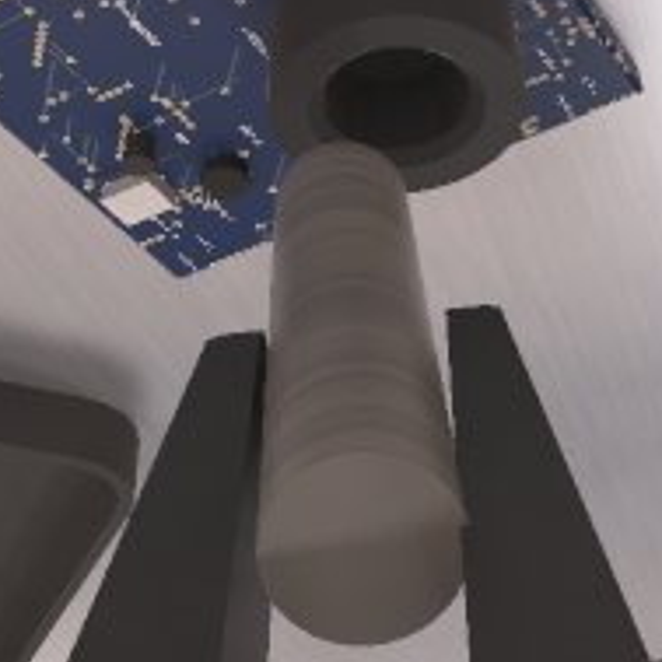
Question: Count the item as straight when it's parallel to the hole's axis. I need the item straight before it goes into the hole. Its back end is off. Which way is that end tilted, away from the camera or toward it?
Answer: Toward the camera.
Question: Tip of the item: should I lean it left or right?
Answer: Right.
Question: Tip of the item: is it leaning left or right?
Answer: Left.
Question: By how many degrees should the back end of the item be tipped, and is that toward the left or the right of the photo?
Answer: 2°, toward the left.
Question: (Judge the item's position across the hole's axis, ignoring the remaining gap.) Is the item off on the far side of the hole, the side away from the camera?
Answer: Yes
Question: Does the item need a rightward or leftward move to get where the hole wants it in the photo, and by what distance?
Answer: Rightward, 6.8 mm
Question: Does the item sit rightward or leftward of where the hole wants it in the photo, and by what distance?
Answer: Leftward, 6.8 mm
